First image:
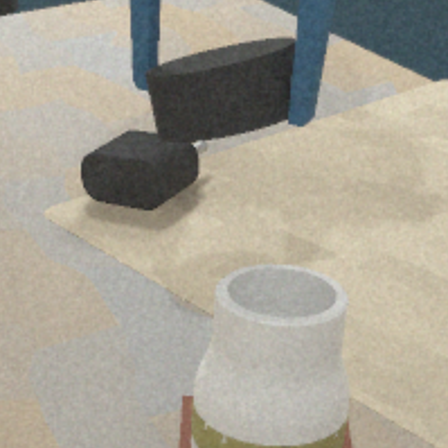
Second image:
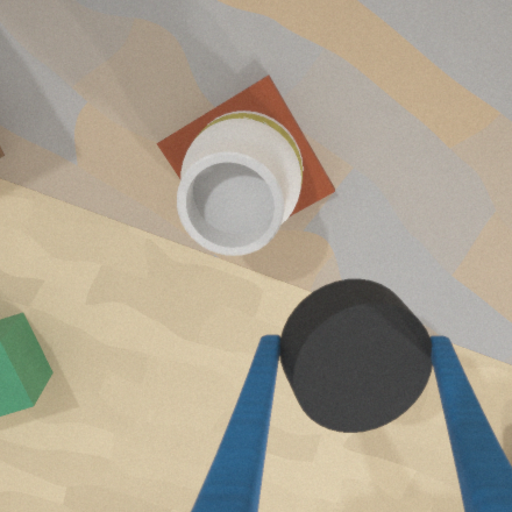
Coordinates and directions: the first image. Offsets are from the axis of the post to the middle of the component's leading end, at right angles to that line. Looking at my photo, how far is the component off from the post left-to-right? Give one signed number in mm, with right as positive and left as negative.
-15 mm
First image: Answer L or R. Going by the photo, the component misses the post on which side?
L
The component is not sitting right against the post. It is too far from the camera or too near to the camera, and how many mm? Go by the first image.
Too far from the camera, by 41 mm.
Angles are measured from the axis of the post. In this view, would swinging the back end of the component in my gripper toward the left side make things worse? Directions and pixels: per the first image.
Yes
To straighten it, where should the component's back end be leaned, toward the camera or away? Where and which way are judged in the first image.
It should be leaned toward the camera.
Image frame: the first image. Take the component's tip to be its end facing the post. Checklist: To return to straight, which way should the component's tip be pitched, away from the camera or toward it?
The tip should be pitched 8° away from the camera.
